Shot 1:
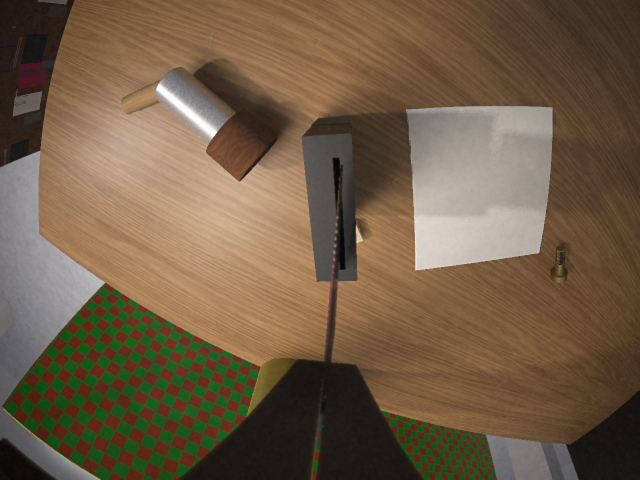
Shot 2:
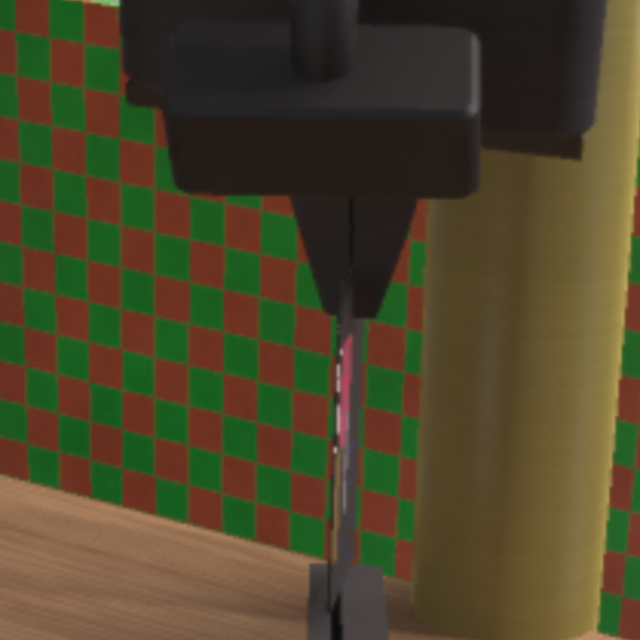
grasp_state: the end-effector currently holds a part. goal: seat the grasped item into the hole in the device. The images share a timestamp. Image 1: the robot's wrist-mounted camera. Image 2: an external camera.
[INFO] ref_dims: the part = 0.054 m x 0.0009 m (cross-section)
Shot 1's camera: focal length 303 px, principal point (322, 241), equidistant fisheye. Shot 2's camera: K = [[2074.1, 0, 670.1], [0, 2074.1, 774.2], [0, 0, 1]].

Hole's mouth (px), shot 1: (339, 218)
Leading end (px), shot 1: (336, 224)
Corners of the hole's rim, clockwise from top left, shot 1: (332, 157), (339, 157), (345, 269), (339, 269)
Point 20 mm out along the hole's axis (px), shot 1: (338, 238)
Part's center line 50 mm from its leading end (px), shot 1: (331, 301)
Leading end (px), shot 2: (341, 584)
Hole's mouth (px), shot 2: (335, 606)
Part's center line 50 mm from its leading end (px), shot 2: (348, 404)
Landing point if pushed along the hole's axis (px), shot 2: (340, 606)
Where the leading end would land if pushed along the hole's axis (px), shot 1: (337, 218)
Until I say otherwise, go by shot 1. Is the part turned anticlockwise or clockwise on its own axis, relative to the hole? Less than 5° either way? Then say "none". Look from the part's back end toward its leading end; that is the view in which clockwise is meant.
Clockwise
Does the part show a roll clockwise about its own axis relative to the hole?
Yes
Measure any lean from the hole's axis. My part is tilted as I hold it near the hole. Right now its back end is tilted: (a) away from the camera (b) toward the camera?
a
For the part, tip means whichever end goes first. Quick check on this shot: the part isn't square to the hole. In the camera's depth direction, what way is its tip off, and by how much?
Toward the camera, 3°
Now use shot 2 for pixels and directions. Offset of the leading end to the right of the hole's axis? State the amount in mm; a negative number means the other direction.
+1
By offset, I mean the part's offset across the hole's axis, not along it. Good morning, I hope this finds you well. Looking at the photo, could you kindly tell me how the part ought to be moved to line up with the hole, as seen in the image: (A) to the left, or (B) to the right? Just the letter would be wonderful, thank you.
A
